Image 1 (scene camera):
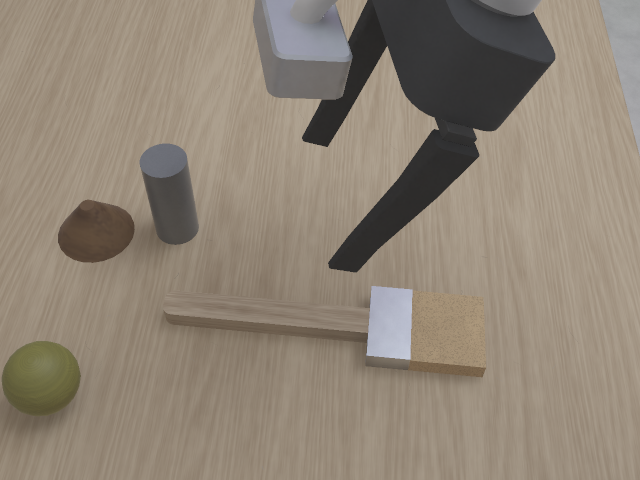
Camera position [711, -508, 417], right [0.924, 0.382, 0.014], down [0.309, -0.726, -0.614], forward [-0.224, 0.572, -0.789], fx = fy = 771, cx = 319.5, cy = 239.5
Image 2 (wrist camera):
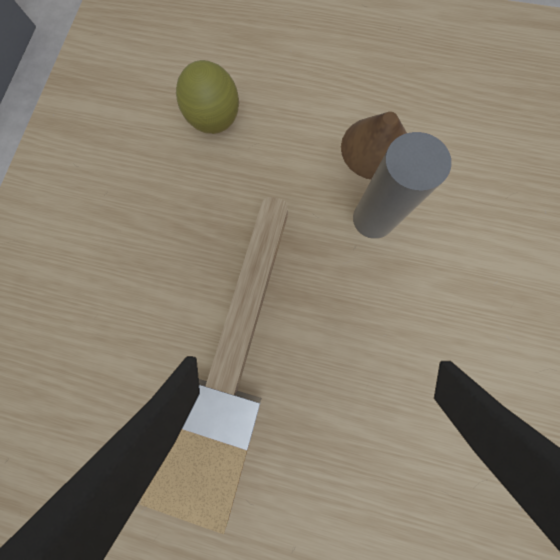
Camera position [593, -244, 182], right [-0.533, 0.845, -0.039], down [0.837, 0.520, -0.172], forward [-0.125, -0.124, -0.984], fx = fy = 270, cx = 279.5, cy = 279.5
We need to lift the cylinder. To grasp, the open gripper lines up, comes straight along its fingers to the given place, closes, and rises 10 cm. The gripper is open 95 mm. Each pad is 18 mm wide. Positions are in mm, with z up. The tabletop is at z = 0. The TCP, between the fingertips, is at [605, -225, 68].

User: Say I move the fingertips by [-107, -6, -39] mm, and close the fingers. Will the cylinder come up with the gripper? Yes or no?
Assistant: Yes

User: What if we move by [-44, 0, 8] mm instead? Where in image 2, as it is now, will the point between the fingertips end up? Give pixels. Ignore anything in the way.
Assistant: [374, 284]

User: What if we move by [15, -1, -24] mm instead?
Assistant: [292, 395]

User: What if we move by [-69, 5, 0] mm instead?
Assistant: [408, 244]

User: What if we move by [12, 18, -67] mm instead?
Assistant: [320, 391]

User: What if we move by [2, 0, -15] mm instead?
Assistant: [309, 376]

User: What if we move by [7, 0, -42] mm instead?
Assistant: [302, 375]

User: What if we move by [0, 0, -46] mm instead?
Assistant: [308, 363]
